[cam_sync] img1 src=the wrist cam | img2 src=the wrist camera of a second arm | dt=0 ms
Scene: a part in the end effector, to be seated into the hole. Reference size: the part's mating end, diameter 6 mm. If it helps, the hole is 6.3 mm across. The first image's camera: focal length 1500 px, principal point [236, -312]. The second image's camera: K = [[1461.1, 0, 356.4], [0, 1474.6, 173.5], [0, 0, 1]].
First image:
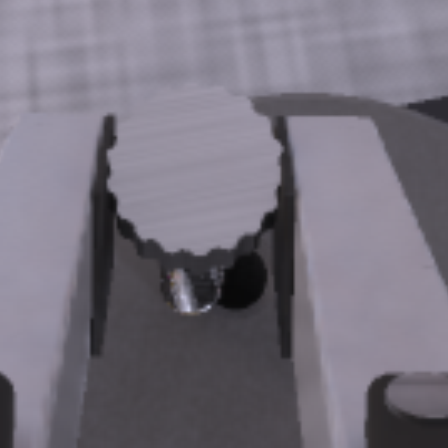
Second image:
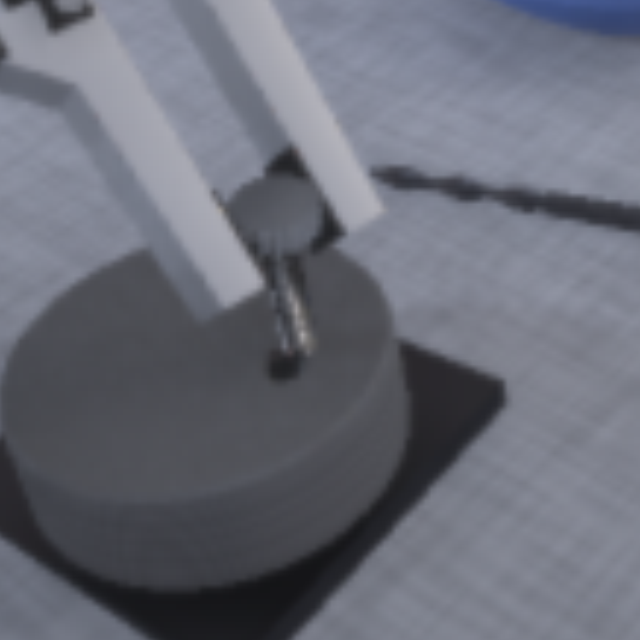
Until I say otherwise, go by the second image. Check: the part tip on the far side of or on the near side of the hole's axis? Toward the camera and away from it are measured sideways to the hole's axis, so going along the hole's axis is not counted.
far side
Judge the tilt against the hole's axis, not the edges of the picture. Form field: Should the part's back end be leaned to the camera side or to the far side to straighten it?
The back end should be leaned 3.5° to the far side.
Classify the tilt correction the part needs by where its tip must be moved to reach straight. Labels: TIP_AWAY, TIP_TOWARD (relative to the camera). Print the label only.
TIP_TOWARD
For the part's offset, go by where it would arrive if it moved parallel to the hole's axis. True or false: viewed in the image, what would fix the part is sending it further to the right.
False
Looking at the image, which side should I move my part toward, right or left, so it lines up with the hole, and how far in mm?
Left, 3.2 mm
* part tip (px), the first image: [190, 284]
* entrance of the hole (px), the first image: [235, 273]
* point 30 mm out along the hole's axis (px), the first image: [245, 175]
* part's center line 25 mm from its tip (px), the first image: [194, 187]
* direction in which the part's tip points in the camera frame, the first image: [-0.04, 0.63, 0.77]
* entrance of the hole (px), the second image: [283, 363]
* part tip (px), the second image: [299, 345]
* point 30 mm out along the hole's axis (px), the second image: [247, 212]
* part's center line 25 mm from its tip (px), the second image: [276, 226]
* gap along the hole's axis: 0.3 mm
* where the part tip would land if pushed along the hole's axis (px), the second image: [300, 347]
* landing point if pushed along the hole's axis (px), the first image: [190, 285]
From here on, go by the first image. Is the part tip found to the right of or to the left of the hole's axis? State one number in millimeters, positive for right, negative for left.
-4.3
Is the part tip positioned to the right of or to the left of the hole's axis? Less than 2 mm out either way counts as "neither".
left
